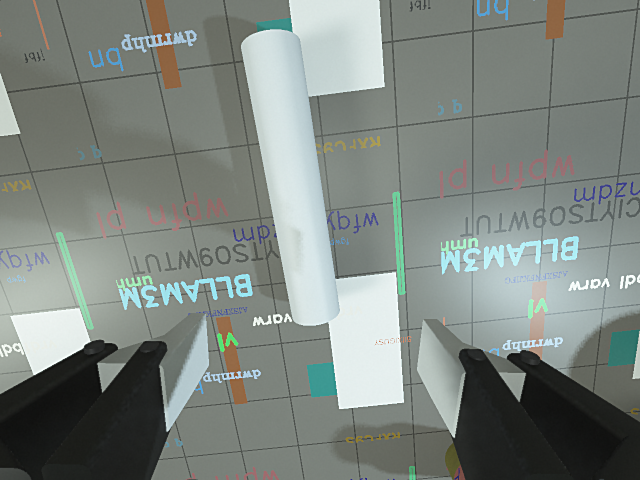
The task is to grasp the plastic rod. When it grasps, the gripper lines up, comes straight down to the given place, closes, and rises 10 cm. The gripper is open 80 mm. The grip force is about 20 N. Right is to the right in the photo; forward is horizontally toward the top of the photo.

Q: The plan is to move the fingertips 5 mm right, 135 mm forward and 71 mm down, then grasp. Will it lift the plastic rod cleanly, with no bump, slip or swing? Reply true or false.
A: false

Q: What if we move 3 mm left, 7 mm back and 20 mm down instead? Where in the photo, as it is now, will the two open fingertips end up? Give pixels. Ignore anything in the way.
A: (218, 328) and (395, 332)

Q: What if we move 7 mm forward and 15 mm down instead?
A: (219, 304) and (408, 309)

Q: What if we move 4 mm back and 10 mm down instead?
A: (217, 334) and (410, 339)

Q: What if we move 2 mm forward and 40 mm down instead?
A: (237, 291) and (392, 295)

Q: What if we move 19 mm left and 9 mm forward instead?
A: (152, 319) and (369, 324)

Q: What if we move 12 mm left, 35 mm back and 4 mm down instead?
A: (190, 409) and (382, 413)

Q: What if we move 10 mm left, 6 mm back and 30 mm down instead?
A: (211, 316) and (375, 320)

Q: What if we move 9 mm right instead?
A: (230, 340) and (442, 345)
